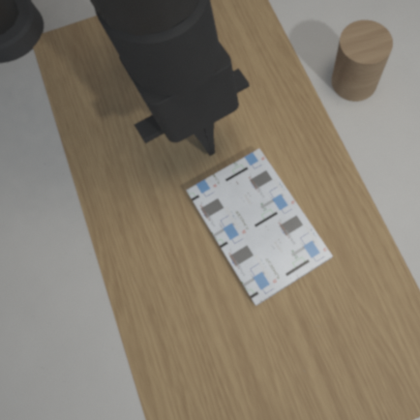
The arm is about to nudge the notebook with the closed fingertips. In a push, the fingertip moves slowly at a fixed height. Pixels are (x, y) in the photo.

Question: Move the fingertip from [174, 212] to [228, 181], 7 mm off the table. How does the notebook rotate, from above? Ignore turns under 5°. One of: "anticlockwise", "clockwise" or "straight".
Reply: clockwise
